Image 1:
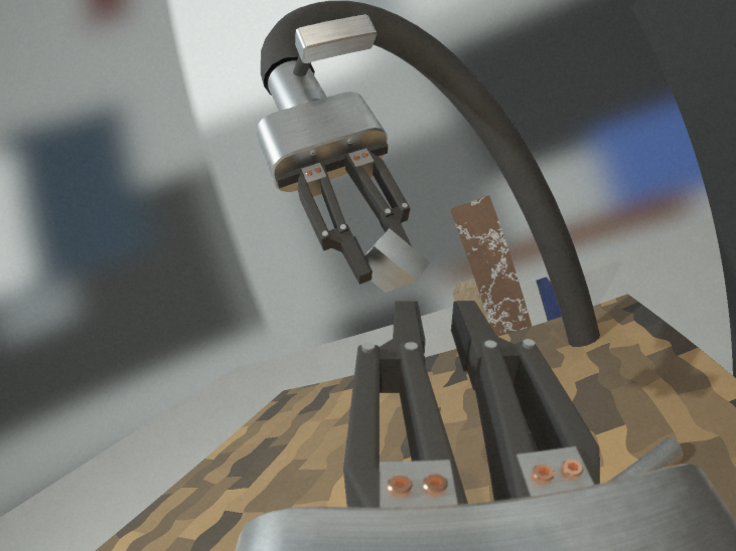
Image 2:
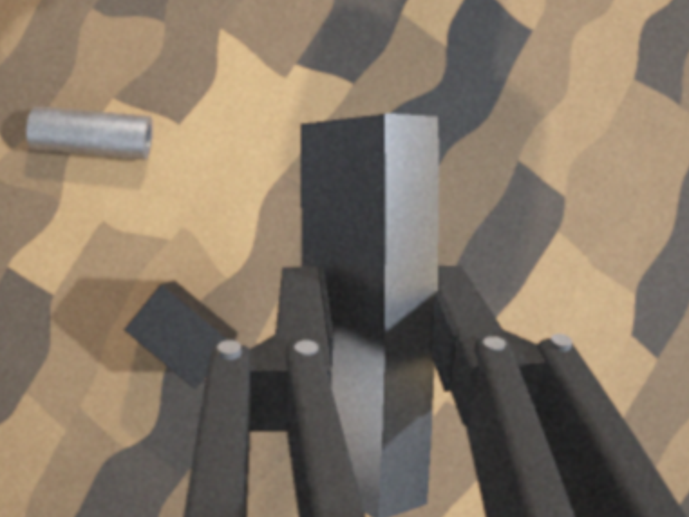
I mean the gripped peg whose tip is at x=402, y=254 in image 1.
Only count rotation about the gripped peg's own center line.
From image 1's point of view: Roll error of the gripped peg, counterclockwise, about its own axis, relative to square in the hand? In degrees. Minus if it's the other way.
29
